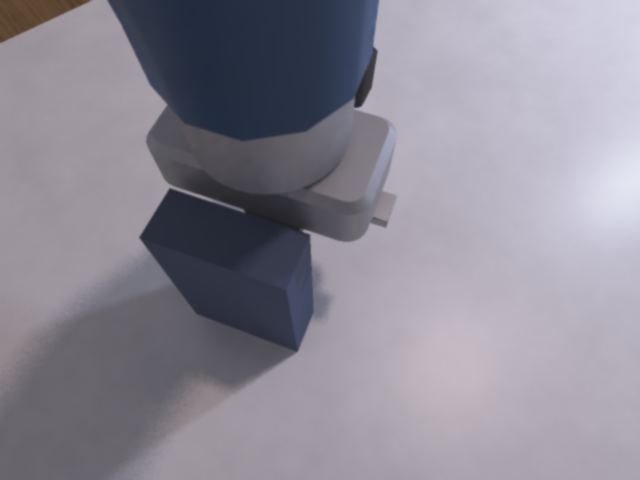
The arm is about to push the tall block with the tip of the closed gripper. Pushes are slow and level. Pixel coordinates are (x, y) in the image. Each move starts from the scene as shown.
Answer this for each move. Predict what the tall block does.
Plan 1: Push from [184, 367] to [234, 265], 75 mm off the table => It starts to tip over.
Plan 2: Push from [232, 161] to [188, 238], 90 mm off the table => It starts to tip over.
